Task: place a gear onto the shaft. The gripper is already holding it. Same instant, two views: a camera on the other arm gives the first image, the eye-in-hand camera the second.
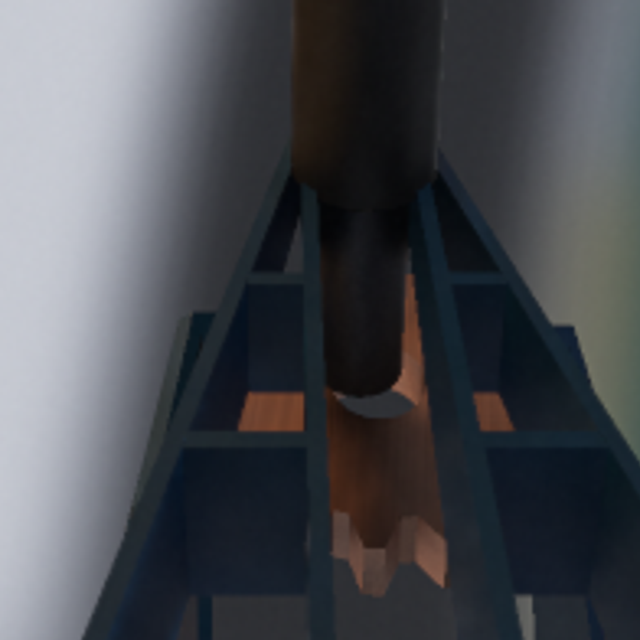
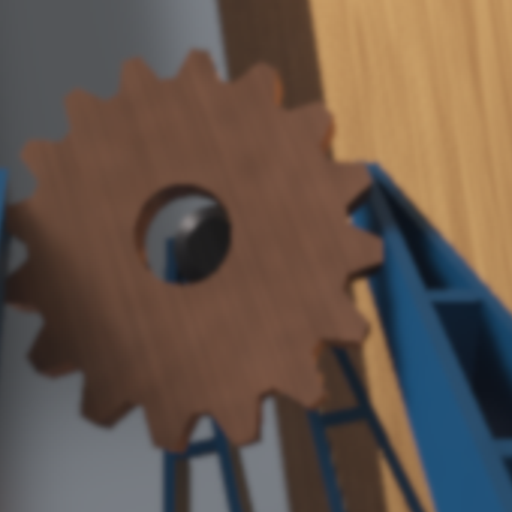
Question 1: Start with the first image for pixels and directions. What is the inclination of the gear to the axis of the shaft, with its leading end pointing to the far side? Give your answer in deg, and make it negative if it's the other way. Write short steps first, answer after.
Leading end at (377, 379)
10 mm back along its center line: (376, 434)
If it were straight, that would be at (375, 437)
The difference has a component of 2.7 px to the far side
At about 5.81 px/mm, that's 2.7 / 5.81 = 0.5 mm
Its tail end leans asin(0.5 / 10) = 3° that way, so its leading end points to the near side
Final answer: -3
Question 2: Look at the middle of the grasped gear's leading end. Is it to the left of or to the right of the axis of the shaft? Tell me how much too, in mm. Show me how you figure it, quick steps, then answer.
Leading end at (377, 379), shaft at (357, 375)
Gap along the axis ≈ 1.3 mm
Pushed straight on, it lands at (378, 372)
Its miss has a component of 20.4 px right
Scale that way ≈ 7.56 px/mm
Offset = 20.4 / 7.56 = 2.7 mm
Final answer: right, 2.7 mm
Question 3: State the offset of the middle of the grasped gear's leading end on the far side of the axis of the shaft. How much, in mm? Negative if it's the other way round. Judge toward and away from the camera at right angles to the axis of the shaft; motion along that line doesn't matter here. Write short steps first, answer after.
Leading end at (377, 379), shaft at (357, 375)
Gap along the axis ≈ 1.3 mm
Pushed straight on, it lands at (378, 372)
Its miss has a component of 4.6 px to the far side
Scale that way ≈ 5.62 px/mm
Offset = 4.6 / 5.62 = 0.8 mm
Final answer: 0.8
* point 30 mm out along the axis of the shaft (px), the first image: (352, 541)
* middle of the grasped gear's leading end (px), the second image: (192, 245)
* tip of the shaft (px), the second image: (214, 246)
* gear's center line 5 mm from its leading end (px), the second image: (186, 237)
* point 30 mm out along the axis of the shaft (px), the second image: (183, 205)
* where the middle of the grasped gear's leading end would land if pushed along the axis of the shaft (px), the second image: (193, 247)
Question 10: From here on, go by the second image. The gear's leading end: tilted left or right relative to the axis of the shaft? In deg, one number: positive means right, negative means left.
1
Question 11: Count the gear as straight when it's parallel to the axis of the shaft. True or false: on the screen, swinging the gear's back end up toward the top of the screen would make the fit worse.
True
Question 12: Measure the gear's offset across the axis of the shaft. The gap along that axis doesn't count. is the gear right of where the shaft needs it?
no
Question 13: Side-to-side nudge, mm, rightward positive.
2.8 mm
